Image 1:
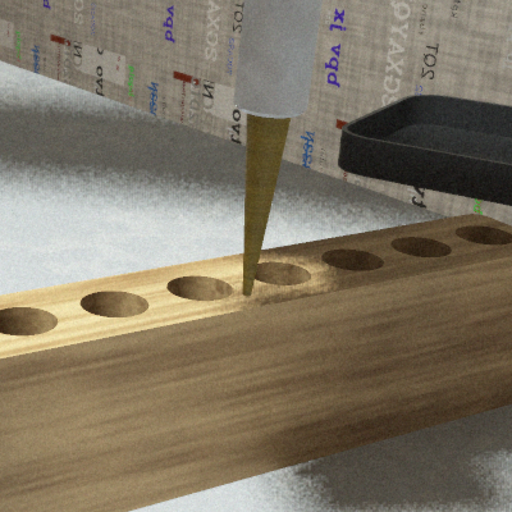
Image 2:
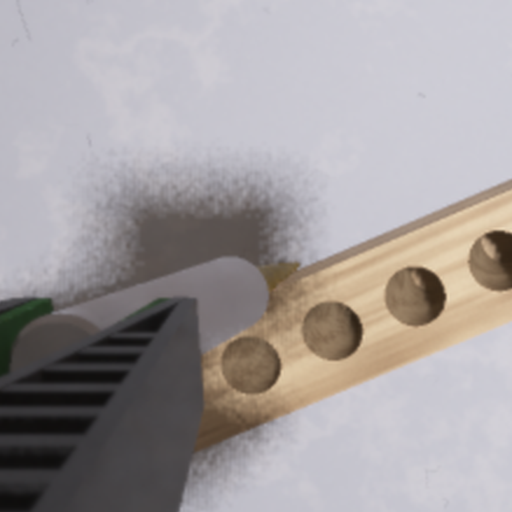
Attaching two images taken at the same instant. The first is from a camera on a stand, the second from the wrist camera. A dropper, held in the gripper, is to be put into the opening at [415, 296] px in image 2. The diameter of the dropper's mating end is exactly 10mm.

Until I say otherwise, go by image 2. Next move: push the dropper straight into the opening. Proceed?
No. Tilt the dropper's back end 2° down in the image, pivoting on its leading end. Move the dropper 30 mm right and 10 mm down in the image. Then guide it straight in.
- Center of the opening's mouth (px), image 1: [114, 303]
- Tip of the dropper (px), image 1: [246, 294]
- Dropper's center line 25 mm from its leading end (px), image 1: [259, 194]
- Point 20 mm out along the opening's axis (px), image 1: [117, 226]
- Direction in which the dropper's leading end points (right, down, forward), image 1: [-0.06, 0.89, 0.45]
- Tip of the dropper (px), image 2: [296, 264]
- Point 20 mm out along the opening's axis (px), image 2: [403, 313]
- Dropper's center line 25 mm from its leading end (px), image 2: [264, 279]
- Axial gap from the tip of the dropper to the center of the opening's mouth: 6 mm
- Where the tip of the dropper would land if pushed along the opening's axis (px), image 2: [303, 260]
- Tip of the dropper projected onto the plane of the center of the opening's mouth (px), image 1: [244, 318]
